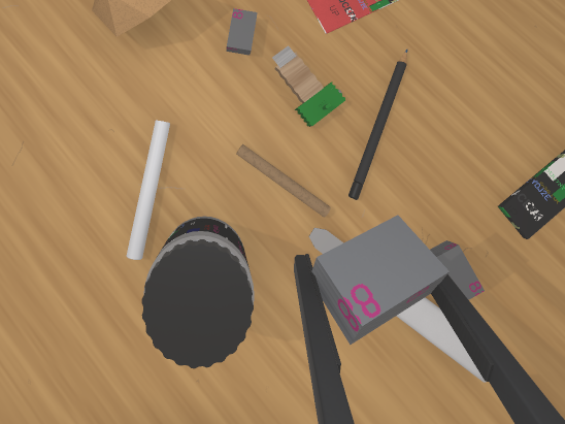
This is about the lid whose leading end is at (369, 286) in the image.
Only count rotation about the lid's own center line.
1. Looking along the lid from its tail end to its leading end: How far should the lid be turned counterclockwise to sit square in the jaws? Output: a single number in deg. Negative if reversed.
-25
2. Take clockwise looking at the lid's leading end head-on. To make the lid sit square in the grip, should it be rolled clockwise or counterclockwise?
counterclockwise
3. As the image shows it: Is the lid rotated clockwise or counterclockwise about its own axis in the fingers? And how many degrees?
counterclockwise, 25°
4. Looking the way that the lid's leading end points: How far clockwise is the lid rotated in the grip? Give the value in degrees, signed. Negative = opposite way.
-25
